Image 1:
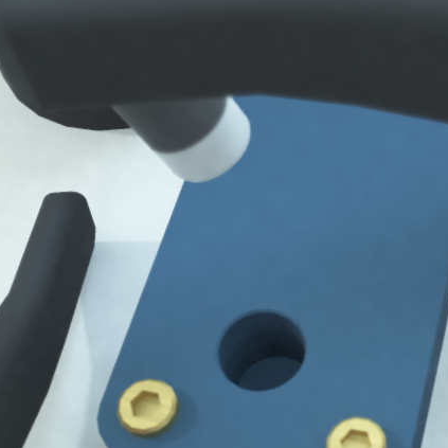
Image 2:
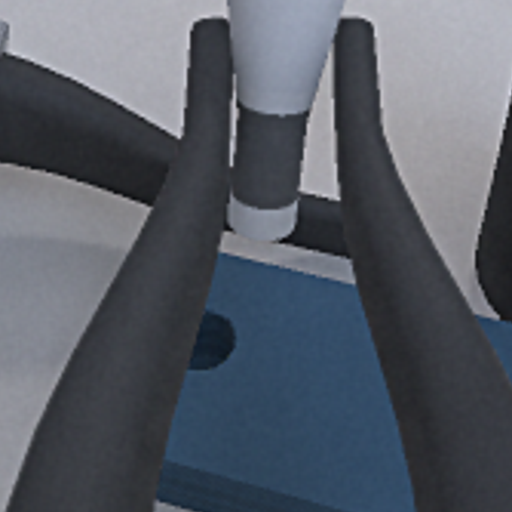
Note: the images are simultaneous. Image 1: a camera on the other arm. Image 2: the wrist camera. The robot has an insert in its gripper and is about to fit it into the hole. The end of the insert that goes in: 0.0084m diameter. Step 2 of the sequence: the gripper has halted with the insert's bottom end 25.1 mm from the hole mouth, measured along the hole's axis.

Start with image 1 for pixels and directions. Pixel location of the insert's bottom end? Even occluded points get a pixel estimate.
[211, 146]

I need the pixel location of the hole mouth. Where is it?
[261, 349]

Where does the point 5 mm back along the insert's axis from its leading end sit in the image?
[181, 111]

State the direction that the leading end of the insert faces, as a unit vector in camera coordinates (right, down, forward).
[0.35, 0.51, 0.79]

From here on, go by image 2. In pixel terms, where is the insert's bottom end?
[261, 223]

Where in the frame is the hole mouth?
[201, 339]

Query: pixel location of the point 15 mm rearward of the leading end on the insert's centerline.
[272, 115]

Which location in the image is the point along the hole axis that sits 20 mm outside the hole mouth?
[192, 254]

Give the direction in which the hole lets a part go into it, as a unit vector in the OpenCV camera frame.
[-0.01, 0.68, 0.73]

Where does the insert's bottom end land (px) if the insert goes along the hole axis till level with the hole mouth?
[264, 333]

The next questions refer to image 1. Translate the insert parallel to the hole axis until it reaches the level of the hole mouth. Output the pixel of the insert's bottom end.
[252, 280]

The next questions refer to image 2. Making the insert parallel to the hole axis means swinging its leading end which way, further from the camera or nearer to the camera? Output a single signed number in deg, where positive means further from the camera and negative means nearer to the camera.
20

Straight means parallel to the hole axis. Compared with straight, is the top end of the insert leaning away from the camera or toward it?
Away

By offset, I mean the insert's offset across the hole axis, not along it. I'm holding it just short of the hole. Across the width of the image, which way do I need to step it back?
To the left.

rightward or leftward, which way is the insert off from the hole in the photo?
rightward

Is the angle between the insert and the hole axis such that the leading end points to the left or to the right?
left

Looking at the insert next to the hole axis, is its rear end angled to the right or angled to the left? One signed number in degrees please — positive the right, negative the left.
8
